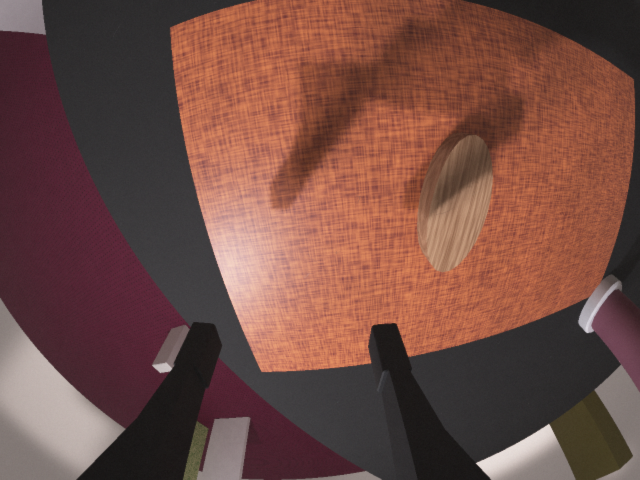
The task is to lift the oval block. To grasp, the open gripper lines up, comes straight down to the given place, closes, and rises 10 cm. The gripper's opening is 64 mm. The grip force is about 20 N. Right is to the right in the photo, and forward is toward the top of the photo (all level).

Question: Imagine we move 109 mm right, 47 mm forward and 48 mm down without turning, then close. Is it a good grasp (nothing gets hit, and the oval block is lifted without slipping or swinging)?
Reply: No.

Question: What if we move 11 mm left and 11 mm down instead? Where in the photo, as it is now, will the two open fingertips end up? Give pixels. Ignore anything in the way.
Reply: [203, 317] and [340, 320]

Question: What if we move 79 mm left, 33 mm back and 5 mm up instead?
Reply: [115, 363] and [205, 383]

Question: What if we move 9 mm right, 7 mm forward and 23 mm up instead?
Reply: [221, 370] and [407, 368]

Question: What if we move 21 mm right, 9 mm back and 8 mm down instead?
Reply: [271, 338] and [406, 333]

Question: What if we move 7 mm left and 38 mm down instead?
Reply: [225, 285] and [343, 285]

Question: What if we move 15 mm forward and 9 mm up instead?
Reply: [203, 323] and [378, 325]

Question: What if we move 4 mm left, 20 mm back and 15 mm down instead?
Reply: [228, 340] and [352, 342]
